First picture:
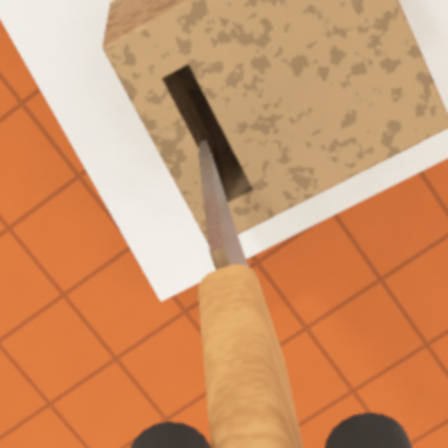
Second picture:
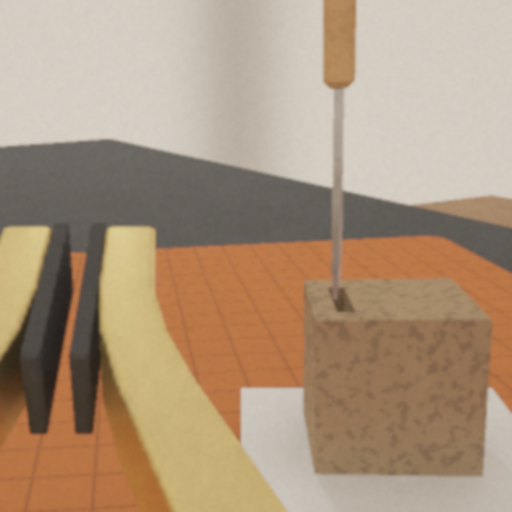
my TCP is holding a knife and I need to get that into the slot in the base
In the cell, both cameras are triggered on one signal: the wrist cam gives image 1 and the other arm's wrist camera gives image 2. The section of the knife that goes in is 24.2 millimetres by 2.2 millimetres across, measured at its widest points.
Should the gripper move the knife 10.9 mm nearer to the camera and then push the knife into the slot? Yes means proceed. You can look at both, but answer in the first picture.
No. Roll the knife 9.0° anticlockwise, as seen from its back end. Then make that move, and guide it straight in.
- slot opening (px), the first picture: (208, 135)
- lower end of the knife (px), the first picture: (222, 199)
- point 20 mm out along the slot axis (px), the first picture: (212, 163)
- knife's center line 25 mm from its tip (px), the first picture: (228, 242)
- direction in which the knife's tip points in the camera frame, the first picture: [0.05, -0.46, 0.89]
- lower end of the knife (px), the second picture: (336, 288)
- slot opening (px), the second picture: (340, 299)
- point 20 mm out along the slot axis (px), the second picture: (341, 239)
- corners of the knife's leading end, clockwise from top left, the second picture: (336, 278), (339, 278), (336, 299), (333, 299)
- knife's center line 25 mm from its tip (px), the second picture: (337, 209)
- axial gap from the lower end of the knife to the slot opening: 6.8 mm
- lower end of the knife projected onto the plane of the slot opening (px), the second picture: (336, 309)
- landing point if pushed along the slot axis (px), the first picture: (220, 188)
